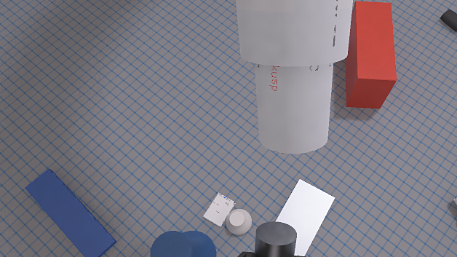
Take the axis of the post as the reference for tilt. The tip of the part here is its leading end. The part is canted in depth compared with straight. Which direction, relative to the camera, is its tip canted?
Away from the camera
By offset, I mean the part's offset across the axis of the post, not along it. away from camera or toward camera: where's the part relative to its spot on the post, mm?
away from camera, 1 mm
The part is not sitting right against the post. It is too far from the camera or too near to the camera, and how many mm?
Too far from the camera, by 1 mm.
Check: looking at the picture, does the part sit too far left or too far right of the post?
Too far right
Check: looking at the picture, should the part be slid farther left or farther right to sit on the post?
Farther left
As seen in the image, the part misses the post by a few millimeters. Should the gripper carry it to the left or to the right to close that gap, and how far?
To the left, 2 mm
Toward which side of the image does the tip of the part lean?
Right
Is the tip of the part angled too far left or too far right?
Too far right
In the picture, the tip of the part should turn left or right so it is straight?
left
